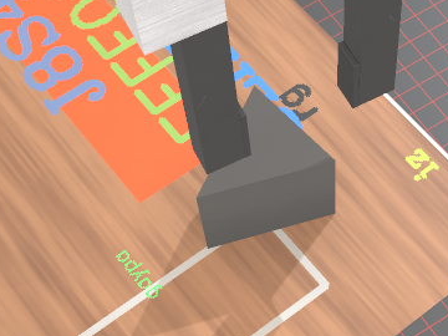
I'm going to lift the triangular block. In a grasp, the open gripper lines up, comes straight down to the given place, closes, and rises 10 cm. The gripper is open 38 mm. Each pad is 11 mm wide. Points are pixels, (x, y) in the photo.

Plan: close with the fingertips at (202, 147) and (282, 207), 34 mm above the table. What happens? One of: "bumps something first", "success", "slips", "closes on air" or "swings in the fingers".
success
